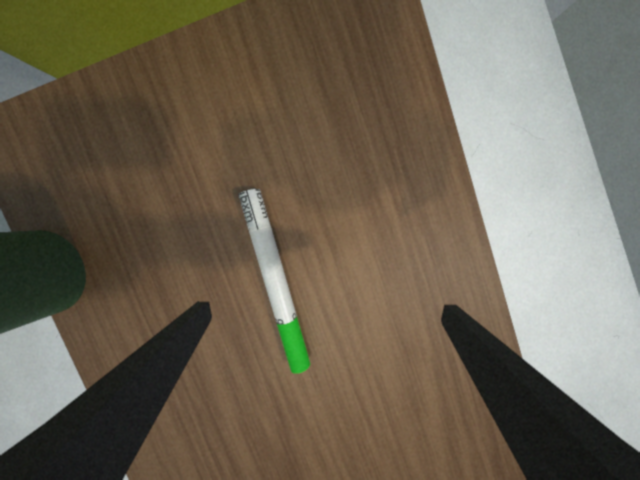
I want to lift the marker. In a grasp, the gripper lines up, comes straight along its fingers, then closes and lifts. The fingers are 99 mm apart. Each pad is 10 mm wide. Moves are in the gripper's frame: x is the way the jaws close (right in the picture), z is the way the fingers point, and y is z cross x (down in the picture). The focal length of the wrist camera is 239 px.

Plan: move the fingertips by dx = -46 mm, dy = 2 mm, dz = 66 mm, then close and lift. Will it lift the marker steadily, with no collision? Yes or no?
No

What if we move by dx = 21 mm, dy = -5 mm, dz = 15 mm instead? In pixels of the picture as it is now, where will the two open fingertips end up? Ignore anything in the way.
(266, 282) and (475, 284)

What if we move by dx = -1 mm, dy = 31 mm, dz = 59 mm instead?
(254, 293) and (394, 294)

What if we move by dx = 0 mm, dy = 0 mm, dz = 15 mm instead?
(224, 290) and (428, 292)

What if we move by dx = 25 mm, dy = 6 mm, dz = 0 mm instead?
(268, 321) and (498, 324)

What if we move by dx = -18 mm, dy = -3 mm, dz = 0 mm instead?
(167, 303) and (399, 306)

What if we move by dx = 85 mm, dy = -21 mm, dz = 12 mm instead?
(405, 255) and (637, 257)

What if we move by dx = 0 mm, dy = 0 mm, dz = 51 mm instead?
(246, 258) and (404, 259)
